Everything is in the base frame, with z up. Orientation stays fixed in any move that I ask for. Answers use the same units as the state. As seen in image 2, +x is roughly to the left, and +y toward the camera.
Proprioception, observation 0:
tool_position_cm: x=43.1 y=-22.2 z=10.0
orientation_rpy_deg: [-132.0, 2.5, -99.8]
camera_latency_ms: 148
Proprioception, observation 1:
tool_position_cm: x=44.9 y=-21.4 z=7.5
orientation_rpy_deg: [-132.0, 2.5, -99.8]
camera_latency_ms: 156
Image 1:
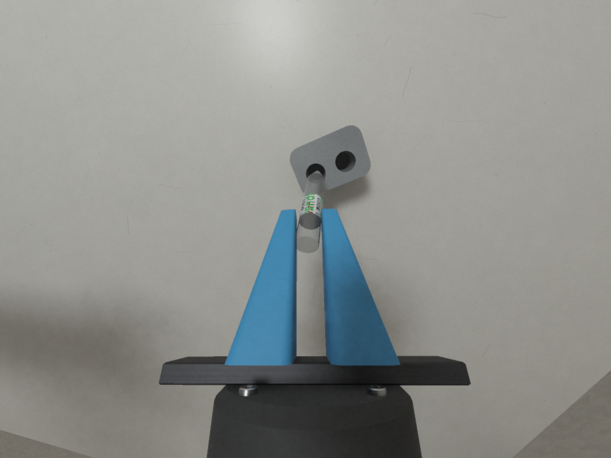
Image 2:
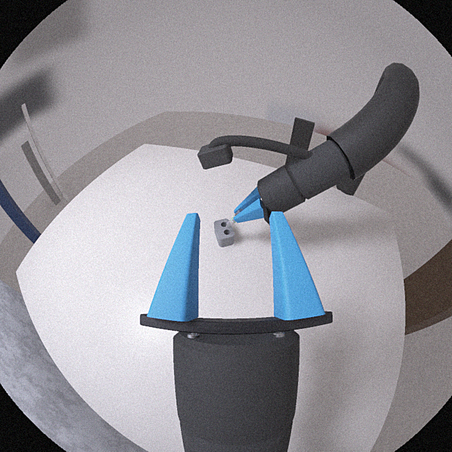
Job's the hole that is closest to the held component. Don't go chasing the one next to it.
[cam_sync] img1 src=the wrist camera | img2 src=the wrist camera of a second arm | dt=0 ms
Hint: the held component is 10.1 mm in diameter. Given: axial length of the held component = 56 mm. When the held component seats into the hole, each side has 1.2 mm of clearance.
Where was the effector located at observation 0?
x=43.1 y=-22.2 z=10.0
